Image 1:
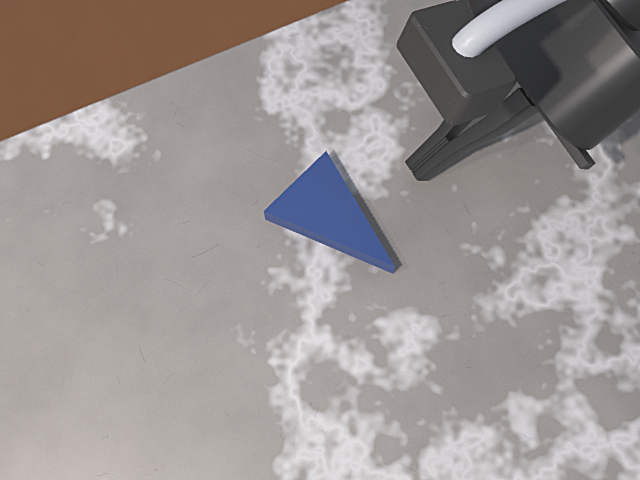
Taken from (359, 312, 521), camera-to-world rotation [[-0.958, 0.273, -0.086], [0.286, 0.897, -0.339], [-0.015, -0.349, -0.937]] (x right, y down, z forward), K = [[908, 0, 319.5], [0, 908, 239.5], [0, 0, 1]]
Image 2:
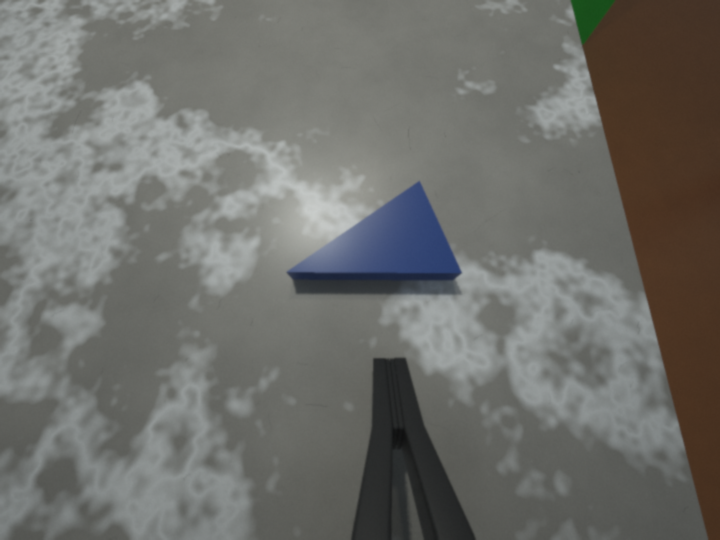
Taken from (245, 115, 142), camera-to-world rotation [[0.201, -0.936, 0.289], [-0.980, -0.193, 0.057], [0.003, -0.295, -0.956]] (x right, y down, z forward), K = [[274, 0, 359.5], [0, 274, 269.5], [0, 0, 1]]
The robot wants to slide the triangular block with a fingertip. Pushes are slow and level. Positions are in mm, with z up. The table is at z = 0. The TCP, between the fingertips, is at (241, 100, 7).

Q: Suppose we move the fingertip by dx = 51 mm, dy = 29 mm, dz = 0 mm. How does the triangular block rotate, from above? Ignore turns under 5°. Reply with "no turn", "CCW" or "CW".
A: CW

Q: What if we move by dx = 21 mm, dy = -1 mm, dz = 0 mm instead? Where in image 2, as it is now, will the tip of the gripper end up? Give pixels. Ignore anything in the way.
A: (398, 325)

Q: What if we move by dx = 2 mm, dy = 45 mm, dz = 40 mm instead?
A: (270, 340)
